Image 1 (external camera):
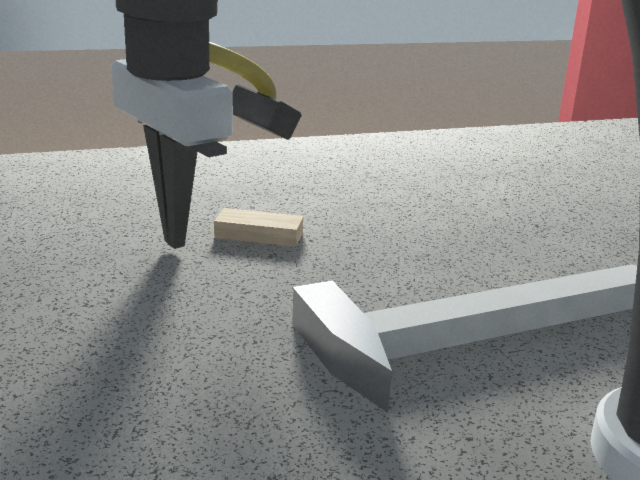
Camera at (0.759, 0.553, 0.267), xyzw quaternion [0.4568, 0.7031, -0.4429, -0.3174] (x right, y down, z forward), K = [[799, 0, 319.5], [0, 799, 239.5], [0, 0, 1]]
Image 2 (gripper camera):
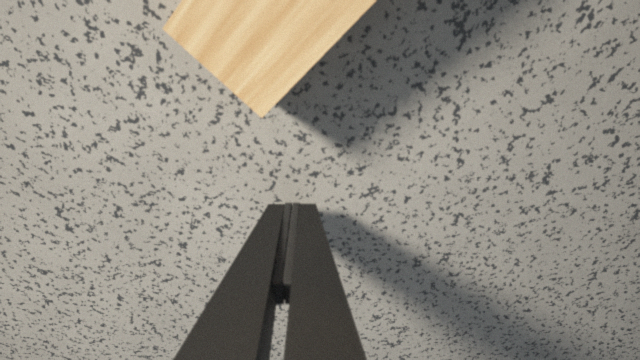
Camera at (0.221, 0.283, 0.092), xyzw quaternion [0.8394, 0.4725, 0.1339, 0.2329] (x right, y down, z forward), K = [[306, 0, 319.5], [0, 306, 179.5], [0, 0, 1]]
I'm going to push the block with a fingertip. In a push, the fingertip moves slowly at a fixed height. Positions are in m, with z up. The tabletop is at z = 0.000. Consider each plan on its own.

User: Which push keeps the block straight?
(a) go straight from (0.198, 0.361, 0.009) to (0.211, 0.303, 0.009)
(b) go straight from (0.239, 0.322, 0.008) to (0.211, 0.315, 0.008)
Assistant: (a)

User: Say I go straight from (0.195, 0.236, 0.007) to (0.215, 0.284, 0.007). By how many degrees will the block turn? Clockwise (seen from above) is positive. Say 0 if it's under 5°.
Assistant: -31

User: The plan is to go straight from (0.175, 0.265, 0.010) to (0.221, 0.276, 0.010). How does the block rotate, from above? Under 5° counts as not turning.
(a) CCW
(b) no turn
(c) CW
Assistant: a

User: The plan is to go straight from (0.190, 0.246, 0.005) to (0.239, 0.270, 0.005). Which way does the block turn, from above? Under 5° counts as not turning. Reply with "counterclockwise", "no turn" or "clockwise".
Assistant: counterclockwise

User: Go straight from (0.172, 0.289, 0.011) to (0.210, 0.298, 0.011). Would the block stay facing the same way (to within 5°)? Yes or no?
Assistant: No

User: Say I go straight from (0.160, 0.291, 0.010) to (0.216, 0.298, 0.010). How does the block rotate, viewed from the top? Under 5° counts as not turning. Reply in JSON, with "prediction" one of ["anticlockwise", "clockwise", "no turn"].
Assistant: {"prediction": "clockwise"}

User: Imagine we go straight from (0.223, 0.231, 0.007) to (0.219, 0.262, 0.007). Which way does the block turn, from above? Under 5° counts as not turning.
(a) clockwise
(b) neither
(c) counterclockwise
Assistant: b

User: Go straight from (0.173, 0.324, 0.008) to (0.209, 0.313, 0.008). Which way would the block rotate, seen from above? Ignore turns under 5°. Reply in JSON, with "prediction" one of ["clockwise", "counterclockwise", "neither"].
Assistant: {"prediction": "clockwise"}

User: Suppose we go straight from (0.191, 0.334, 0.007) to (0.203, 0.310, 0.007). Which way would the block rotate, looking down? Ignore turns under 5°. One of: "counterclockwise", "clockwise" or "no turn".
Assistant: no turn
